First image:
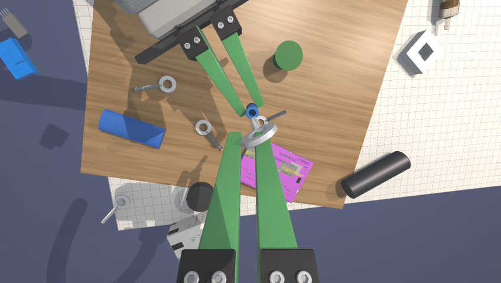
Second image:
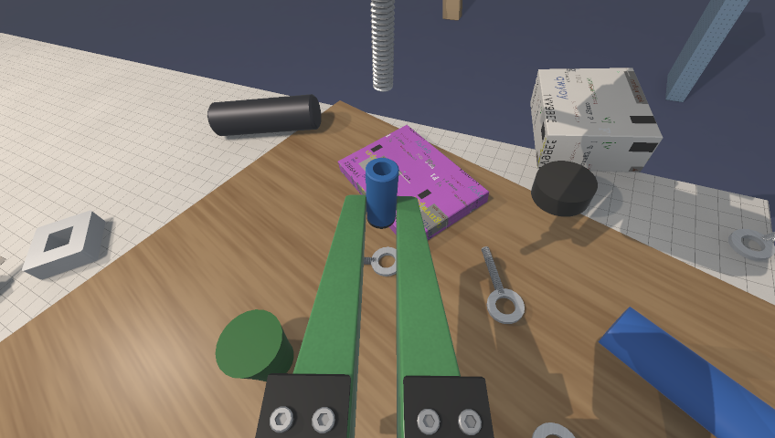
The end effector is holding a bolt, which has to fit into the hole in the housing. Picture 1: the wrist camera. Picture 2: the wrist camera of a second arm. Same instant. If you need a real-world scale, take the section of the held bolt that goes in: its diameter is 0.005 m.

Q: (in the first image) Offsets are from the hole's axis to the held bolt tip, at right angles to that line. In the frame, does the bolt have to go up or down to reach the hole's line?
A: It has to go up in the frame.

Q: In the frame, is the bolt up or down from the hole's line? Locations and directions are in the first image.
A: It's down from the line in the frame.

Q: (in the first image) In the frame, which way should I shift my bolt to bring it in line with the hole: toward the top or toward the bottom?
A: top

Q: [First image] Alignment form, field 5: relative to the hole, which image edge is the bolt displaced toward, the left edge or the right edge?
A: Right edge

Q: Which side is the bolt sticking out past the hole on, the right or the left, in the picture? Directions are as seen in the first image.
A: right

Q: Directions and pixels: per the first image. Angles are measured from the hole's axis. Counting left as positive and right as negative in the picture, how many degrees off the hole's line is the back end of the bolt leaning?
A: -1.8°
